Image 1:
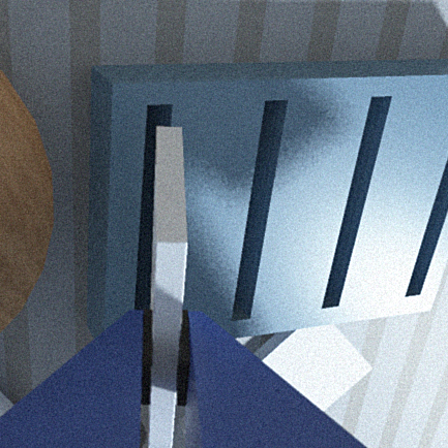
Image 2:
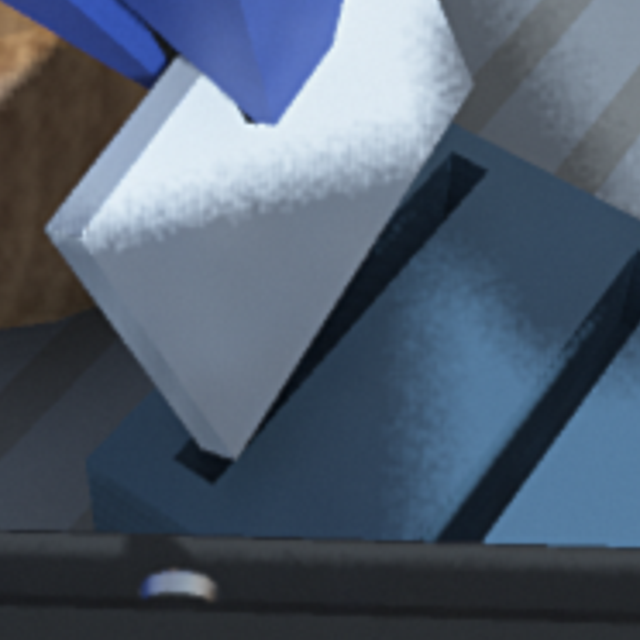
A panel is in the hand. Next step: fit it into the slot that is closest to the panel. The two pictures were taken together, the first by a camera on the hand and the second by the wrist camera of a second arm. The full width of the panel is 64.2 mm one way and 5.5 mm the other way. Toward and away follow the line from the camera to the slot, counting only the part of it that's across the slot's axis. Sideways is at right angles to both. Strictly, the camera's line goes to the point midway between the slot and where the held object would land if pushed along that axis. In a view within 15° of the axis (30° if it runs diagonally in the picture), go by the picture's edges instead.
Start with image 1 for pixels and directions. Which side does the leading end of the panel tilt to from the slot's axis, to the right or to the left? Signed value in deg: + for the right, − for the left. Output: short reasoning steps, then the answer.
Leading end at (163, 244)
30 mm back along its center line: (164, 325)
If it were straight, that would be at (211, 303)
The difference has a component of 50.4 px to the left
At about 4.55 px/mm, that's 50.4 / 4.55 = 11.1 mm
Its tail end leans asin(11.1 / 30) = 22° that way, so its leading end points to the right
Answer: 22
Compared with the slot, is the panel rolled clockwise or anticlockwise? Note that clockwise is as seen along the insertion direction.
Anticlockwise
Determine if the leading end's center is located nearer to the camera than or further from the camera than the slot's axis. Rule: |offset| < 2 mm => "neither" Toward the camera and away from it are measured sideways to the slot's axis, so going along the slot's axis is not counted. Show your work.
Image 1: leading end at (163, 244), slot at (150, 230)
Image 2: leading end at (347, 254), slot at (343, 302)
Let g be the gap along the axis, d the offset away from image 1's camera, and s the offset to the right in image 1
s ≈ 0.2 mm
In image 1 it looks 4.9 mm out along the axis: 0.53 g + 0.85 d = 4.9
In image 2 it looks 6.3 mm out along the axis: 0.61 g - 0.79 d + 0.08 s = 6.3
Solving: g = 9.8 mm, d = -0.4 mm
Answer: neither
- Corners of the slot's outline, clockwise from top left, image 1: (147, 104), (172, 104), (153, 332), (132, 334)
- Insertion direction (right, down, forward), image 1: [-0.32, -0.54, 0.78]
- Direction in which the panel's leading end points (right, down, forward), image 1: [0.03, -0.70, 0.71]
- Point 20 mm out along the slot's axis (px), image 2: (348, 207)
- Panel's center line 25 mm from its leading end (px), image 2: (278, 128)
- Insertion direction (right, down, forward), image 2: [-0.04, 0.72, 0.70]
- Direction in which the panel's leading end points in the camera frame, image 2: [0.33, 0.70, 0.63]
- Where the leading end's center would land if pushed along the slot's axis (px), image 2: (345, 300)
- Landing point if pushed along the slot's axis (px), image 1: (150, 228)
